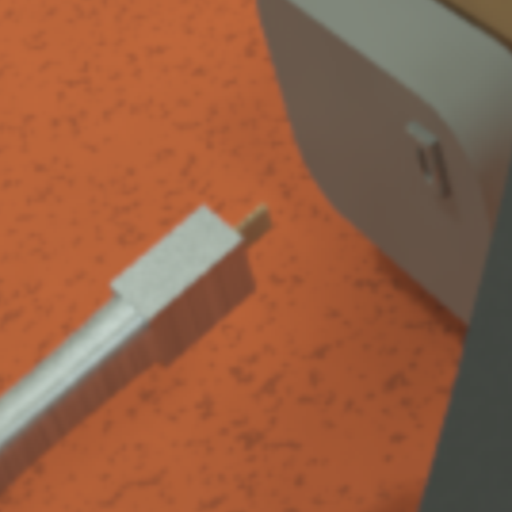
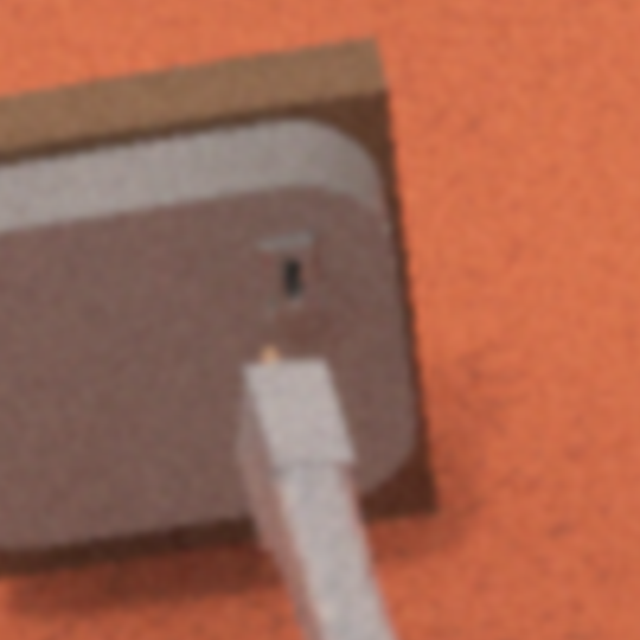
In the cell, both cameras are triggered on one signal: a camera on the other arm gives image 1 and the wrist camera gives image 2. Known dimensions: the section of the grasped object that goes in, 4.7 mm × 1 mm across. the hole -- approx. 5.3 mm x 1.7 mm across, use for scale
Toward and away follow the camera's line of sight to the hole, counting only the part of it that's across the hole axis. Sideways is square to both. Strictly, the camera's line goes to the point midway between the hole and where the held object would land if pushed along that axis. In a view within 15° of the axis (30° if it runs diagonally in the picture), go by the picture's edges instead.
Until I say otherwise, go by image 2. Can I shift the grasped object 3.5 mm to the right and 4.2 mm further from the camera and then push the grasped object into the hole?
Not yet. Swing the grasped object's back end 6.7° to the left and 3.7° nearer to the camera, pivoting on its tip. Twist it 12.7° anticlockwise, as seen from its back end. Then make that move, and guide it straight in.
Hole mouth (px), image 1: (423, 163)
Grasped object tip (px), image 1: (268, 215)
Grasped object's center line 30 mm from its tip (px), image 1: (53, 399)
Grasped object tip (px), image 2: (267, 367)
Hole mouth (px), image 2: (293, 281)
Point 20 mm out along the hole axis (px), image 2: (309, 400)
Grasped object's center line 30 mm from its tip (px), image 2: (335, 596)
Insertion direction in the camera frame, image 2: [-0.14, -0.66, 0.74]
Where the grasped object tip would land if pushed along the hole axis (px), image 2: (255, 251)
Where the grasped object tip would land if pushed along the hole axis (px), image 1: (402, 126)
